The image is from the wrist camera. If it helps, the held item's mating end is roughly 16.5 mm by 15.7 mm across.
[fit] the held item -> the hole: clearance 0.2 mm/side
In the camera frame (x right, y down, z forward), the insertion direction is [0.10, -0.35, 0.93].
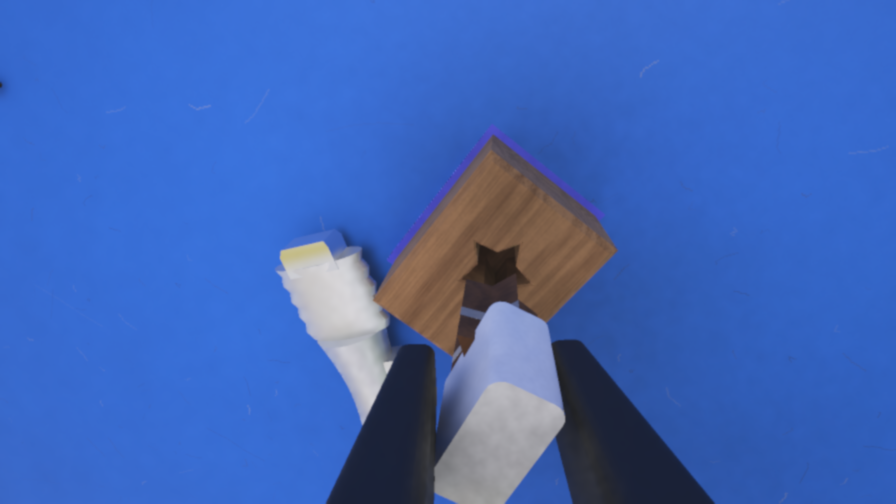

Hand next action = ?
Roll the held item 11° clockwise, as seen from its rear end. Then push it straight in.
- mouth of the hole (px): [496, 271]
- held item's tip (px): [495, 305]
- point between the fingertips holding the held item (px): [490, 370]
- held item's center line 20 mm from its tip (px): [494, 359]
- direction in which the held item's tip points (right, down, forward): [0.10, -0.35, 0.93]
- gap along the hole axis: 18 mm
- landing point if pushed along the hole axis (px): [496, 271]
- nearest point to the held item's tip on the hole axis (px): [495, 305]
